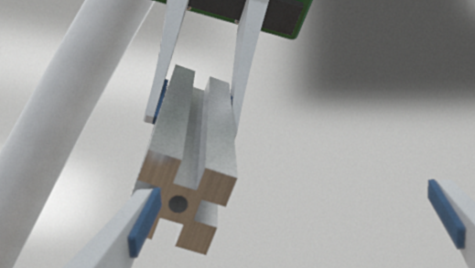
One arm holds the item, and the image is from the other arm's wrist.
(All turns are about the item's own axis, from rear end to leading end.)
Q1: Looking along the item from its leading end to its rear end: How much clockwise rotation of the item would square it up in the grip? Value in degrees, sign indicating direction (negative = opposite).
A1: -4.9

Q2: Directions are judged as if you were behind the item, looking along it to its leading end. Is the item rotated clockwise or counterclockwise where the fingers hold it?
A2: counterclockwise
